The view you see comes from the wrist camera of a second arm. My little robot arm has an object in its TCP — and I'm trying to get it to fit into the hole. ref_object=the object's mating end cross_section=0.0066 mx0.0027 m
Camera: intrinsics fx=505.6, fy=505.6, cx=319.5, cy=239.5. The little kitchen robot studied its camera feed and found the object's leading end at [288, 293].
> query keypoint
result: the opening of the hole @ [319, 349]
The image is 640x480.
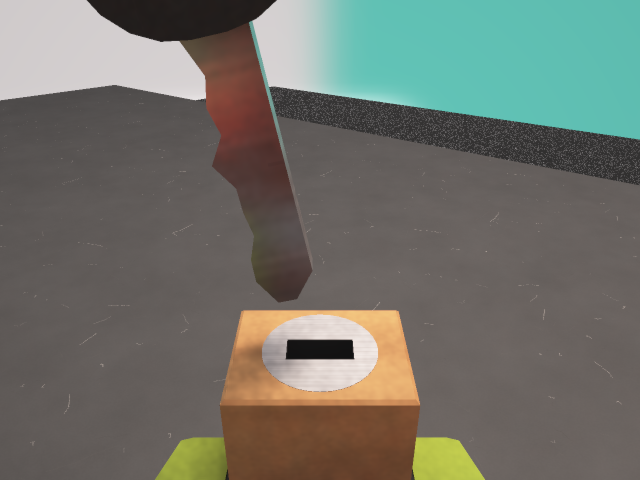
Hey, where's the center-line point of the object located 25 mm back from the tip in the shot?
[218, 52]

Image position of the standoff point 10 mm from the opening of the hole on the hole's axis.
[319, 271]

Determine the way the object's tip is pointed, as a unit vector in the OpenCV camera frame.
[0.21, 0.87, 0.45]

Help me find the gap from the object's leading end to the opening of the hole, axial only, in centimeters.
0.6 cm

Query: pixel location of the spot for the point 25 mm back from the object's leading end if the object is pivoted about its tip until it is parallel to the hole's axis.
[279, 46]

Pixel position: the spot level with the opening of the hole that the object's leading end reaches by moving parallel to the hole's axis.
[289, 337]

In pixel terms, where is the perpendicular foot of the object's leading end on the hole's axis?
[319, 305]

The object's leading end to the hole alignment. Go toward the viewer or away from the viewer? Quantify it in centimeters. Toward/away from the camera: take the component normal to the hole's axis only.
toward, 0.2 cm

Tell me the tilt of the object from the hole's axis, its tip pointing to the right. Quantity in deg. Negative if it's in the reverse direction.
+12

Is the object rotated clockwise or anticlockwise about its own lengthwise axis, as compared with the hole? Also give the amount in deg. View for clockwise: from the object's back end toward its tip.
anticlockwise, 1°

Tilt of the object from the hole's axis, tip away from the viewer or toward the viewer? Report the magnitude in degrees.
toward, 1°
